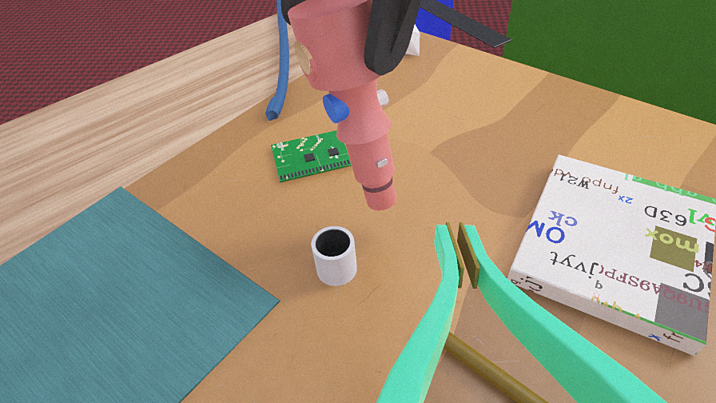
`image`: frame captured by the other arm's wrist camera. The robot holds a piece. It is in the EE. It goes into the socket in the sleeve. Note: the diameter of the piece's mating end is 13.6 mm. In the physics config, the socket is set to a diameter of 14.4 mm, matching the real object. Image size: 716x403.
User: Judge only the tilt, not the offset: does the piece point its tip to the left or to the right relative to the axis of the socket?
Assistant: Right

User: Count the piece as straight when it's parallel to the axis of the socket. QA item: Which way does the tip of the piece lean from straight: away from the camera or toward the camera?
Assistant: The tip leans 9° toward the camera.

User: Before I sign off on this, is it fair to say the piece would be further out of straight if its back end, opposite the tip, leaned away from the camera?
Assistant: Yes

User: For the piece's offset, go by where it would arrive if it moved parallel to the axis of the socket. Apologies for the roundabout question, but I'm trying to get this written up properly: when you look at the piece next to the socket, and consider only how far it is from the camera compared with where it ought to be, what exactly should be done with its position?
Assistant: Move it closer to the camera

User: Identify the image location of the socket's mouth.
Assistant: (332, 242)

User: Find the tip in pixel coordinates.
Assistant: (382, 201)

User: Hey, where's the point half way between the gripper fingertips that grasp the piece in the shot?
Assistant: (341, 47)

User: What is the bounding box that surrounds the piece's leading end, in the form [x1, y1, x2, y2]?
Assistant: [368, 192, 396, 210]

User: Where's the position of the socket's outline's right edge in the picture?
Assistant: (349, 241)

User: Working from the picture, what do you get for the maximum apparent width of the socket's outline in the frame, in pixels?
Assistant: 34

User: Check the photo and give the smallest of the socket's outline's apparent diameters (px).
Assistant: 26

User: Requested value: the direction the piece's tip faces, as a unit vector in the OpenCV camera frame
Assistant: [0.22, 0.77, 0.59]

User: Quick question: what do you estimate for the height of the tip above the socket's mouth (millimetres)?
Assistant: 3.6

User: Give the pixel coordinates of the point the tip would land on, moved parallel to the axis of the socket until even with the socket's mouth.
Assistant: (382, 206)

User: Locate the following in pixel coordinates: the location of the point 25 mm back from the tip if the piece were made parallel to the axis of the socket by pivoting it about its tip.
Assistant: (380, 159)

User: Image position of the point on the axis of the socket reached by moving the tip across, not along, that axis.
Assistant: (331, 237)

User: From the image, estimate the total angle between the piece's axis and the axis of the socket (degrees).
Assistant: 13
